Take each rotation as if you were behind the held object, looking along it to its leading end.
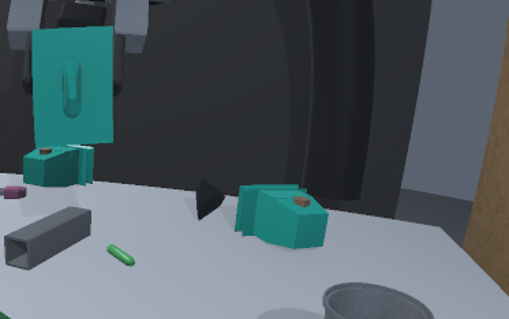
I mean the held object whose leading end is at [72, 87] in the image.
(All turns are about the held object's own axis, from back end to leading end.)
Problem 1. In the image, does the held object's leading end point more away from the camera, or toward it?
toward
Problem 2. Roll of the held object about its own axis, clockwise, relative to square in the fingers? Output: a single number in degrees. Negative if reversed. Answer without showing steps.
5
